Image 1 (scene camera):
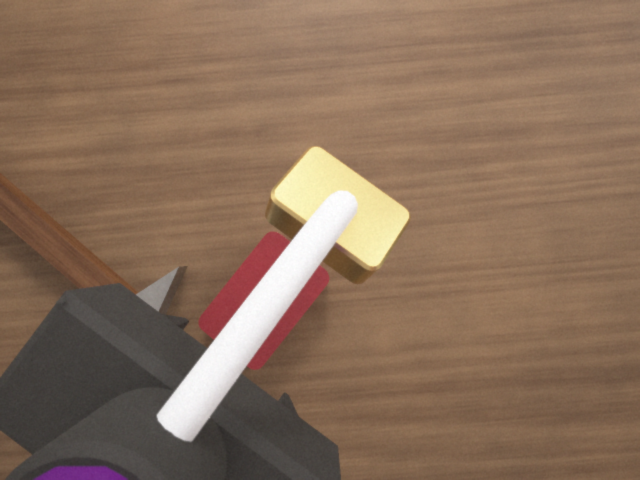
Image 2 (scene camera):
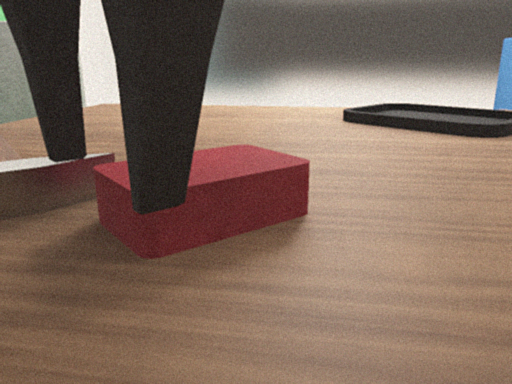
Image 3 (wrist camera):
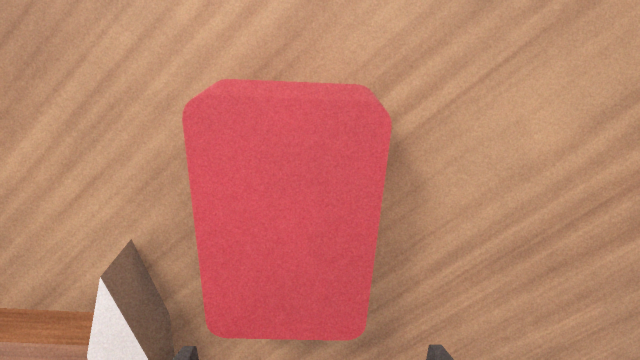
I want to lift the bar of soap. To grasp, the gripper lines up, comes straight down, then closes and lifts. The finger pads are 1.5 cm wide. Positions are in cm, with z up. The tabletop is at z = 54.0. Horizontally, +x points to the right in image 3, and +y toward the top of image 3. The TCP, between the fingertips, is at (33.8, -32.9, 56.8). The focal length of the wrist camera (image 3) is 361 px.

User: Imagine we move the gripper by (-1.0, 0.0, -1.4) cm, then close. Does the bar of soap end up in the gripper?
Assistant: No

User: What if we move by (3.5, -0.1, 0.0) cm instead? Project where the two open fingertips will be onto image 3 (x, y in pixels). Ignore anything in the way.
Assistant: (299, 359) and (524, 358)
